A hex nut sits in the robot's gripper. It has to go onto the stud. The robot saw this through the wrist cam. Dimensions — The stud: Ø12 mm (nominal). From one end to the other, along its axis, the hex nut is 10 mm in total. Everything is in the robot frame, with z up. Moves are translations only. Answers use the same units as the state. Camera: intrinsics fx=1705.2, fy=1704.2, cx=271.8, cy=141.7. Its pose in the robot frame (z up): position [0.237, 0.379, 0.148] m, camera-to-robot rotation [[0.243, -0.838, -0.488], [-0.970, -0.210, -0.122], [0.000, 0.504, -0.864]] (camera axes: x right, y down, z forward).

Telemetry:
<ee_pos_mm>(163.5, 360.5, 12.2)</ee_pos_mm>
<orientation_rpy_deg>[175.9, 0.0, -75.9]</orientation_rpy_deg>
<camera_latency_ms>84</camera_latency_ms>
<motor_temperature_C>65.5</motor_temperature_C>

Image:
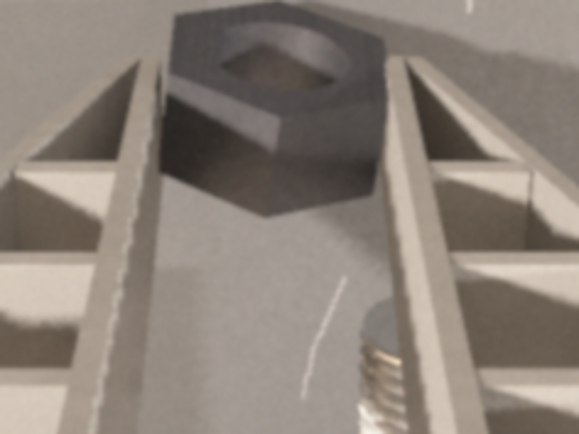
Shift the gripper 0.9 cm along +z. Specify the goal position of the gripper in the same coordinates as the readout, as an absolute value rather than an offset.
(163.5, 360.5, 21.2)
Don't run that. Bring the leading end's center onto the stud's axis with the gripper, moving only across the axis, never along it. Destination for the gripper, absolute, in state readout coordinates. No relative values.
(167.1, 346.0, 14.9)
